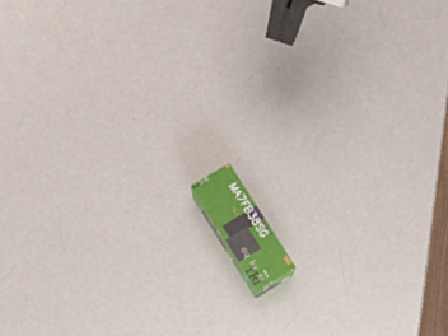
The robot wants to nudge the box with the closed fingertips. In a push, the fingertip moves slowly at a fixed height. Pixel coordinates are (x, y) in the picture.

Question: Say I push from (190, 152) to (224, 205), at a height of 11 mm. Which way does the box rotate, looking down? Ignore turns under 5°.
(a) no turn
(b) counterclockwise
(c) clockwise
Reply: a

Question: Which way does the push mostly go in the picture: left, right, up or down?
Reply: down
